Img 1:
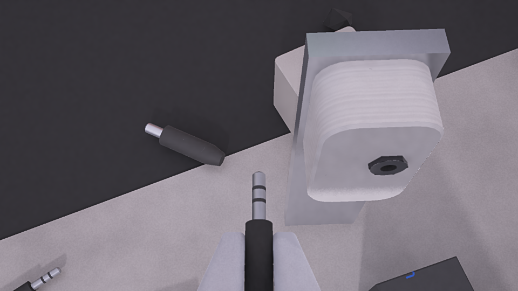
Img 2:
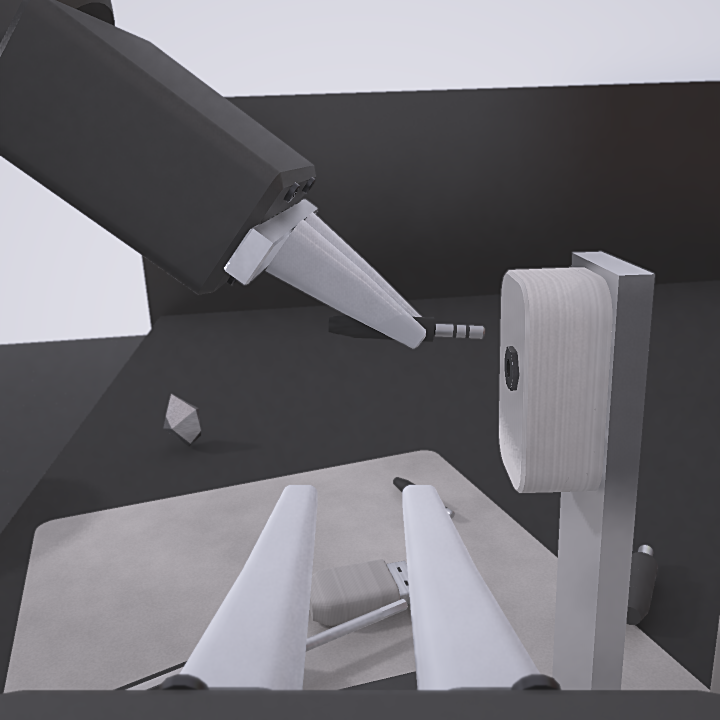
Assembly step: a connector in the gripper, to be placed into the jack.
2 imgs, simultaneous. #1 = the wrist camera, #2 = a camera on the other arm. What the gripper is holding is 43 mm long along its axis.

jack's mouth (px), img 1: (388, 168)
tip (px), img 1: (258, 173)
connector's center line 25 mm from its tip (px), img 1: (258, 268)
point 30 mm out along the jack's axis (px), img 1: (408, 286)
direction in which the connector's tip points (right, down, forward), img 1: [0.00, -0.86, 0.52]
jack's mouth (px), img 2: (508, 368)
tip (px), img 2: (484, 332)
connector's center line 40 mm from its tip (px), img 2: (339, 324)
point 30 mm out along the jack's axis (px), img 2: (377, 372)
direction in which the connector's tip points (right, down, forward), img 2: [1.00, 0.05, -0.03]
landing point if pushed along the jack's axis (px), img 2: (485, 332)
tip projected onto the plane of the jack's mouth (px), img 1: (258, 172)
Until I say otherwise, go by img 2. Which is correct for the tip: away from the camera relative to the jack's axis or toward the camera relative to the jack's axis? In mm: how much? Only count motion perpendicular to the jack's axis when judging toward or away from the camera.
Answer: away, 32.5 mm
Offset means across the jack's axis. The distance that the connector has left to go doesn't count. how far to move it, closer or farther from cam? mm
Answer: closer, 32.5 mm
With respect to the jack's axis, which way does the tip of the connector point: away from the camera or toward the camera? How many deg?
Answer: toward, 0.5°
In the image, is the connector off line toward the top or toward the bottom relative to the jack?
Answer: Toward the top
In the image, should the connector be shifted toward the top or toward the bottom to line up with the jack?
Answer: Toward the bottom
